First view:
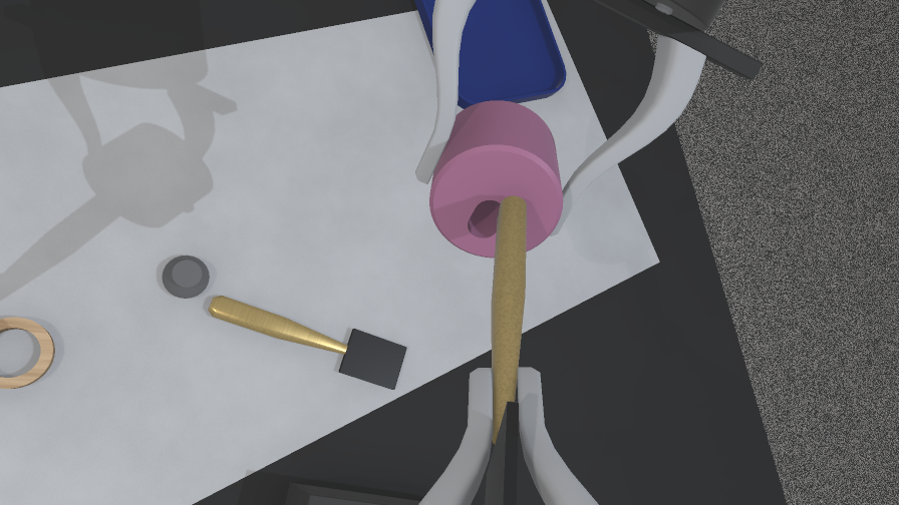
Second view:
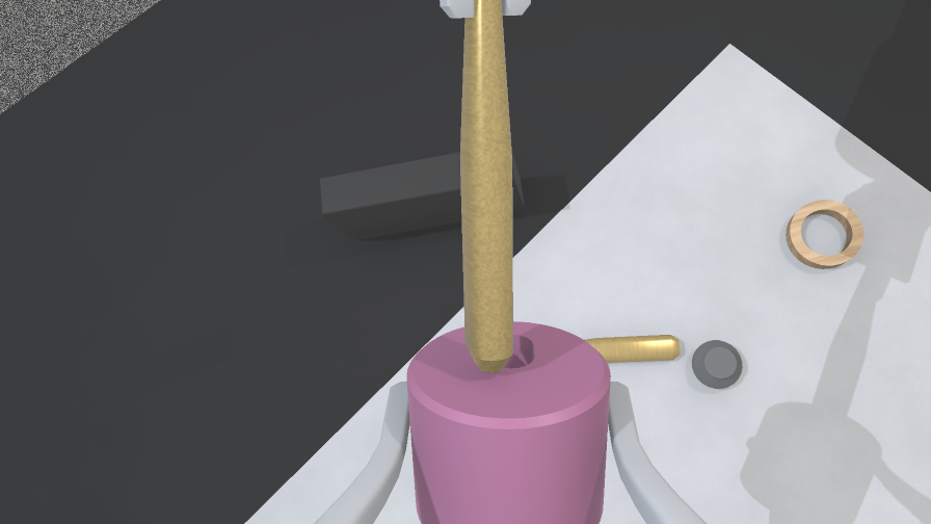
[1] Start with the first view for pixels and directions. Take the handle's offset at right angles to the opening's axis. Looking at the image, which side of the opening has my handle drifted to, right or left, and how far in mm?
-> Right, 9 mm
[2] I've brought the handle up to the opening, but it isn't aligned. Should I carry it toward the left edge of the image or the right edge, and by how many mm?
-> The left edge, 9 mm
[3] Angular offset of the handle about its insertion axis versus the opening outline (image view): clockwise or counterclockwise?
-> counterclockwise
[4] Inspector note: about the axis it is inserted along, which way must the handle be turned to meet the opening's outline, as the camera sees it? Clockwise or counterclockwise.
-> clockwise
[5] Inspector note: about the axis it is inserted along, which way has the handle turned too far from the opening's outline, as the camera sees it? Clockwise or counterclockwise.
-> counterclockwise
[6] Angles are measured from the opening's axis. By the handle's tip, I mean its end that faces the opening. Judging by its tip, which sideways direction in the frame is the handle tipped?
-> Right
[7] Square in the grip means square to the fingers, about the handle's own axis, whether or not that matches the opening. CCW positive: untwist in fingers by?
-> +10°
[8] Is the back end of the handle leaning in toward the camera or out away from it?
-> away
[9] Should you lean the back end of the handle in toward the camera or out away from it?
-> toward
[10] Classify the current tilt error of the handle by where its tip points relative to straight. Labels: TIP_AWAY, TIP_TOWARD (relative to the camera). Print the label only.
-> TIP_TOWARD
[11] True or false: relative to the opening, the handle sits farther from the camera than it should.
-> False
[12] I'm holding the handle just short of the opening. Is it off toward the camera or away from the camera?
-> It's off toward the camera.
